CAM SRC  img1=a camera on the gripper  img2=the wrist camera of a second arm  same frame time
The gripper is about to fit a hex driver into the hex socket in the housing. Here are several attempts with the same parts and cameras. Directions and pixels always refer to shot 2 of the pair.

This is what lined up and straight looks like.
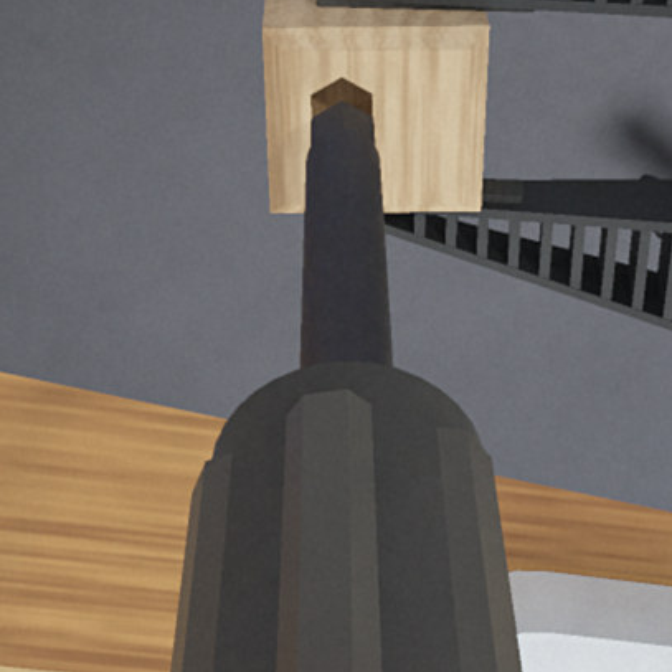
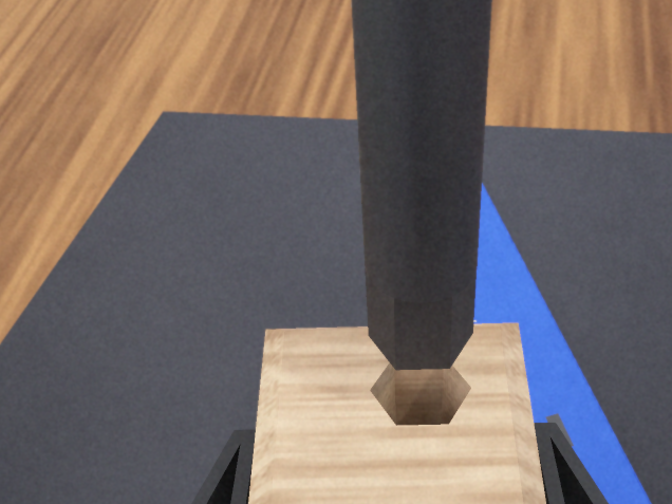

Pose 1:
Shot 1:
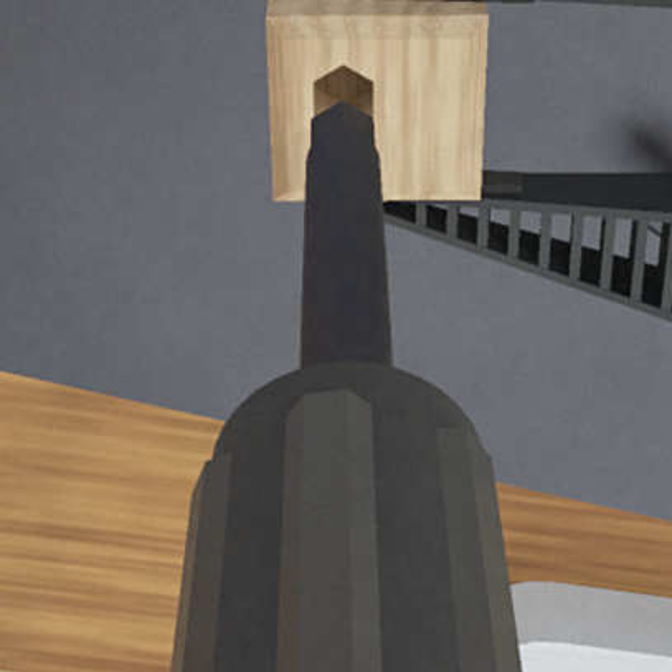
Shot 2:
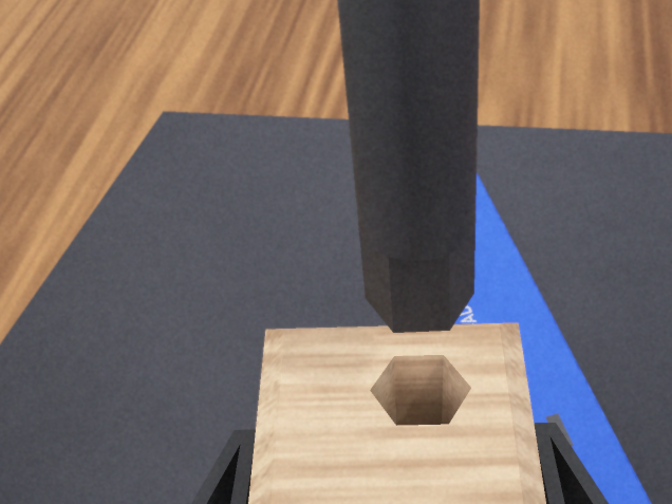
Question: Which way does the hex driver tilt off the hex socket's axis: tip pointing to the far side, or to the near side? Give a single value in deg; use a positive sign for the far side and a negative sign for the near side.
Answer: 1
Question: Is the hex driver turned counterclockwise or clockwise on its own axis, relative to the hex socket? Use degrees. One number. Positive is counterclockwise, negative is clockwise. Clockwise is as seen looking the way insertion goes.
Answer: 0
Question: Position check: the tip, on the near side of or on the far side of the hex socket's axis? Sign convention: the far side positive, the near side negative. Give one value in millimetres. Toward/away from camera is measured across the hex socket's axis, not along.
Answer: -0.1
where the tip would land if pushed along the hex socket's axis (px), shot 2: (419, 389)
